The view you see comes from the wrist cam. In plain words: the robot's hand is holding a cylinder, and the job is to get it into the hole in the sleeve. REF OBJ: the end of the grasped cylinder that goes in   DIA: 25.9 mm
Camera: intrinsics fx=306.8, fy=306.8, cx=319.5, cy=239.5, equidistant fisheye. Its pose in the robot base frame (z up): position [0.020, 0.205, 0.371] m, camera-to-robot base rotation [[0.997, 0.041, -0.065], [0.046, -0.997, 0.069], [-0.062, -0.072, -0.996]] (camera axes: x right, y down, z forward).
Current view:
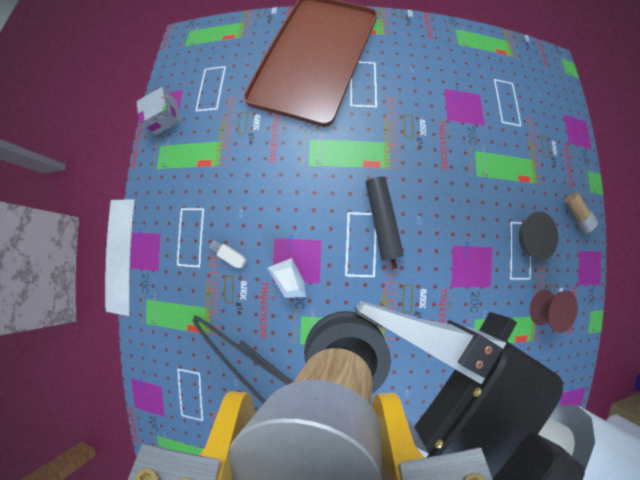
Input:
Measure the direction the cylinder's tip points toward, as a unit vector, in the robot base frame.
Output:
[0.11, 0.01, -0.99]

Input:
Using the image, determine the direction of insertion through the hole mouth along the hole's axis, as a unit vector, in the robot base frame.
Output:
[-0.06, 0.01, -1.00]
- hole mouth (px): [348, 364]
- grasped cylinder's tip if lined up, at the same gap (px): [355, 388]

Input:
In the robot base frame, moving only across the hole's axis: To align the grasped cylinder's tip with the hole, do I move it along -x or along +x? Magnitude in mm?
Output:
+x, 7 mm

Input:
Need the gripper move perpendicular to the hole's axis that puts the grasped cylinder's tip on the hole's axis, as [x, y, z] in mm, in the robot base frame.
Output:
[7.0, -2.6, -0.5]

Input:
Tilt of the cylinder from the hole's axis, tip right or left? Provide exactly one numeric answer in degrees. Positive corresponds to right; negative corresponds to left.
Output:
9

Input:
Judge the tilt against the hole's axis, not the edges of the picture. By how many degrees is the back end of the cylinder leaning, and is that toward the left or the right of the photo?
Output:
9°, toward the left.

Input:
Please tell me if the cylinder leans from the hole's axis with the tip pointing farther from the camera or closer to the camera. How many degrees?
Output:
farther, 3°
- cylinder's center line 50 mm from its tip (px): [307, 463]

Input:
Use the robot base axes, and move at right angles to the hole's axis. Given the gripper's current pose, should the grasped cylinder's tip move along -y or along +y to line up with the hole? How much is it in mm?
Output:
-y, 3 mm
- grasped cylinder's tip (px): [336, 381]

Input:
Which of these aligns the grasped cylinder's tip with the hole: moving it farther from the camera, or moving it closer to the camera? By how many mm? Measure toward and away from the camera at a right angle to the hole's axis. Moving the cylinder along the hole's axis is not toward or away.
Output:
farther, 4 mm
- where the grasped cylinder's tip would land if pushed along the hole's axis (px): [333, 358]
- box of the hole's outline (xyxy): [319, 337, 377, 390]
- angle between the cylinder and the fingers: 29°
